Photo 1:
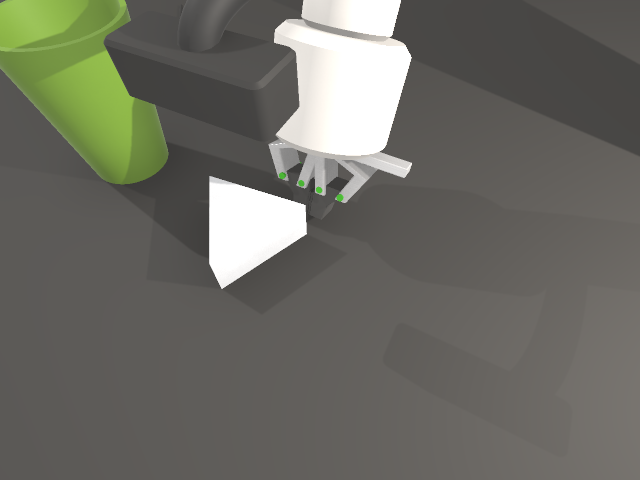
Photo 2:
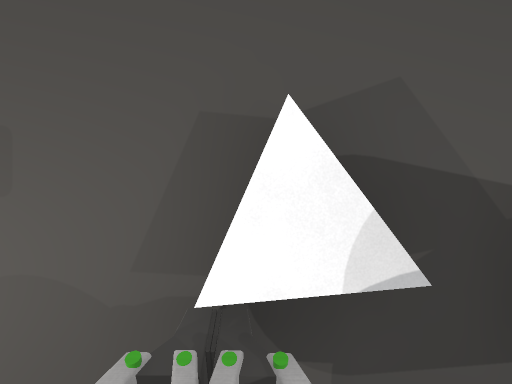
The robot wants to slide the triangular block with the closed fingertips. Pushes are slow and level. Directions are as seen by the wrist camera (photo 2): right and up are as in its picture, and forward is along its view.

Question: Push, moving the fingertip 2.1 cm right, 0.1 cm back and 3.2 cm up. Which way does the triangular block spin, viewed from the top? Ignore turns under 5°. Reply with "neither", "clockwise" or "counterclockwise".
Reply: clockwise

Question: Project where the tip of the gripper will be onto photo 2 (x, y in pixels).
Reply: (273, 244)
